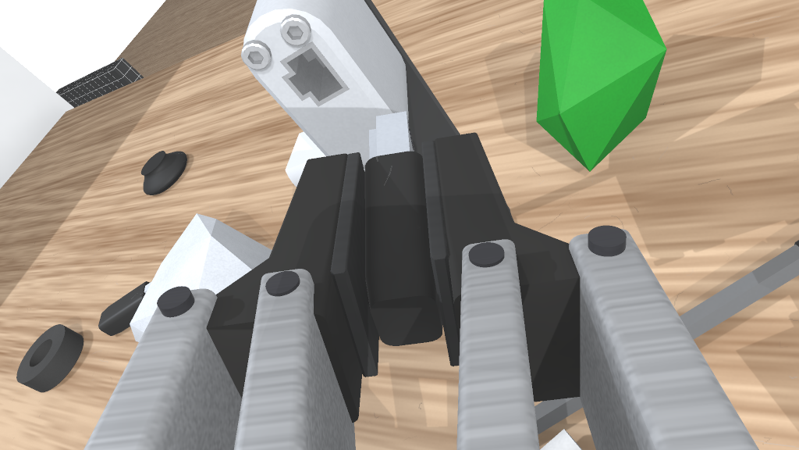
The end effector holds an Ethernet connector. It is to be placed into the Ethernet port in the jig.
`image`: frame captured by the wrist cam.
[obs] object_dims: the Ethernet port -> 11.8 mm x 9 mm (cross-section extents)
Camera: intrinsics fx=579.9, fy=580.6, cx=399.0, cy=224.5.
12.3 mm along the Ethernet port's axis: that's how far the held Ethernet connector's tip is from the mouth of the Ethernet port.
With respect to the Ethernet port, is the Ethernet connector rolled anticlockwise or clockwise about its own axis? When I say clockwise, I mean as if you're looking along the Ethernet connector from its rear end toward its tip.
clockwise

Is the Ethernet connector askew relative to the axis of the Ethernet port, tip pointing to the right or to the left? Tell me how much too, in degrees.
left, 1°

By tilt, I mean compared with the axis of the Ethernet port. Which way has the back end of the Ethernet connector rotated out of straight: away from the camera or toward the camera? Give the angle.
Away from the camera, 2°

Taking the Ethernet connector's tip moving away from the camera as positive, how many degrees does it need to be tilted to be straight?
2°

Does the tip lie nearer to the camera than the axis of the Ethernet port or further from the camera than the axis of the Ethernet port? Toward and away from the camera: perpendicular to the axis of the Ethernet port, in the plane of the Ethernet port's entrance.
further
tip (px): (395, 134)
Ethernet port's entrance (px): (315, 75)
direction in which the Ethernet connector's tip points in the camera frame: [-0.04, -0.74, 0.68]
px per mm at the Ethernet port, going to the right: 4.5
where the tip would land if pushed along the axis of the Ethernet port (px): (394, 102)
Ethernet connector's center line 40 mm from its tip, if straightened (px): (399, 274)
